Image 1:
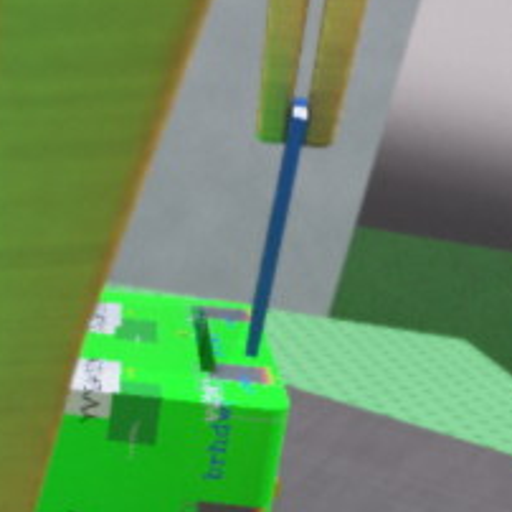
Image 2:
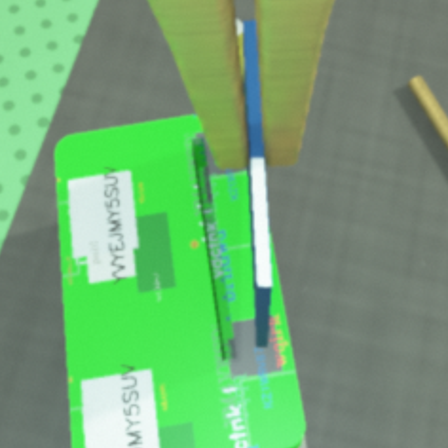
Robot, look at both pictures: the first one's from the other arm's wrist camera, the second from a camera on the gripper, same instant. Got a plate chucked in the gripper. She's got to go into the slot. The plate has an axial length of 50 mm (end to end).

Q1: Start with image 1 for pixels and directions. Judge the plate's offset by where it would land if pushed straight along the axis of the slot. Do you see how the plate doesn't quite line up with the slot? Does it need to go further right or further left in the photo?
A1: It needs to go further left.
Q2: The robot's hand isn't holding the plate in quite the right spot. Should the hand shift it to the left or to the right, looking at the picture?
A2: It should shift it to the left.
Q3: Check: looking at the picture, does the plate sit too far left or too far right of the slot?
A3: Too far right
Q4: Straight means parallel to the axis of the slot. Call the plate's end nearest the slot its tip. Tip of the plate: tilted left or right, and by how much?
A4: Left by 2°
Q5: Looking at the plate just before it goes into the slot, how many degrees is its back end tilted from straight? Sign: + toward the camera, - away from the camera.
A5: -2°
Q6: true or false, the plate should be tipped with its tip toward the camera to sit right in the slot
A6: false
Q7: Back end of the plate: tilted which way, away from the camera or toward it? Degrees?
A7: Away from the camera, 2°
